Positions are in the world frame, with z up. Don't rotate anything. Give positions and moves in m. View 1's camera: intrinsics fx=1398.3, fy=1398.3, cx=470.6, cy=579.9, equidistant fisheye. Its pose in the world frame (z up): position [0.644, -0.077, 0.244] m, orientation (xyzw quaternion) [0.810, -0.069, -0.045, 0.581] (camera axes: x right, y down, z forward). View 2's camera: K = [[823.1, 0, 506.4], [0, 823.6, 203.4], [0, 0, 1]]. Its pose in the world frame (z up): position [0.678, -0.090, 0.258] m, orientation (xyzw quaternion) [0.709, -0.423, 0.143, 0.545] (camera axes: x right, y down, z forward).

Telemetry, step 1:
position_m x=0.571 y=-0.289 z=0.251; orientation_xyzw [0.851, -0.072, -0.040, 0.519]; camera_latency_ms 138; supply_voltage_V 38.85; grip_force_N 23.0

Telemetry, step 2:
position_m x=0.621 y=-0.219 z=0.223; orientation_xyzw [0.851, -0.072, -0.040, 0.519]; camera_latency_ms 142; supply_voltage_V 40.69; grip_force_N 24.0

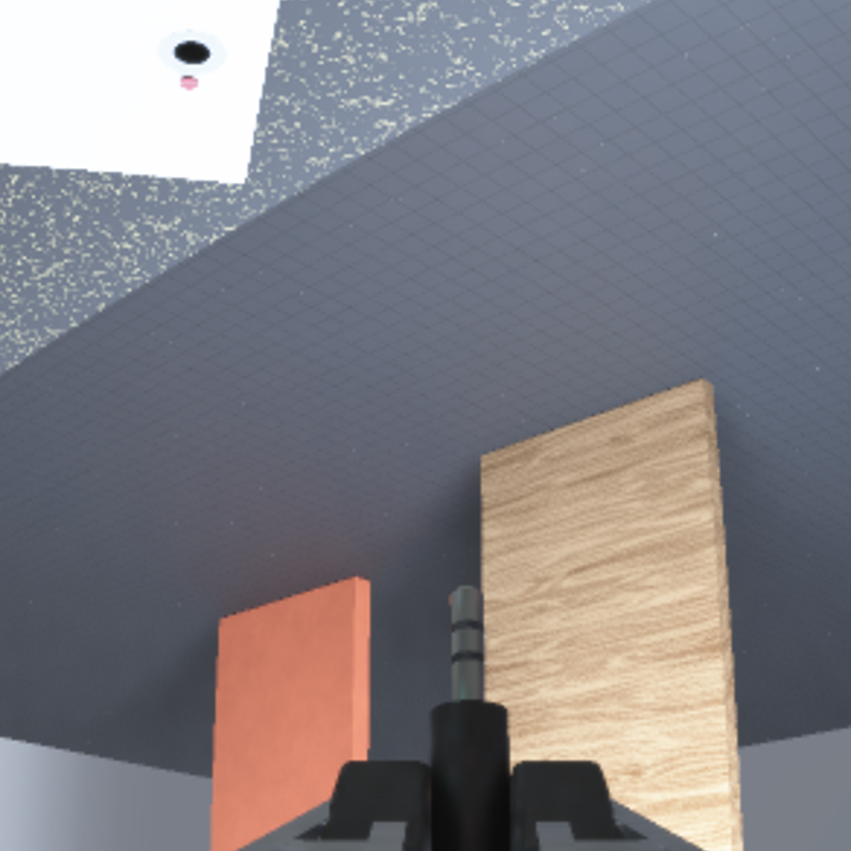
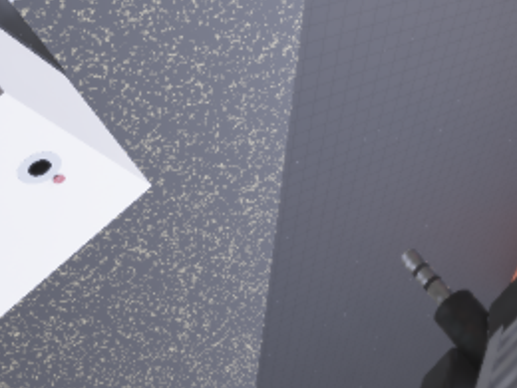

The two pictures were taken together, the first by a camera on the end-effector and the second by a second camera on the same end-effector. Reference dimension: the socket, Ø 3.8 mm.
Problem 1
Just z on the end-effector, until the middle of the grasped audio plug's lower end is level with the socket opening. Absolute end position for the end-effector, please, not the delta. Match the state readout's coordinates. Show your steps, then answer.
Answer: Now at x=0.621 y=-0.219 z=0.223
Move by x=0.000 y=0.000 z=-0.044
x: 0.621 + 0.000 = 0.621
y: -0.219 + 0.000 = -0.219
z: 0.223 - 0.044 = 0.179
Answer: x=0.621 y=-0.219 z=0.179
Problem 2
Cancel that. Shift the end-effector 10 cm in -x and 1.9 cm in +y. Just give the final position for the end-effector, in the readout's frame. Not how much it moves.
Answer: x=0.521 y=-0.200 z=0.223
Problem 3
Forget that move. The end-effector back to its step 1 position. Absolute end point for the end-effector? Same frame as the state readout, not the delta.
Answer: x=0.571 y=-0.289 z=0.251
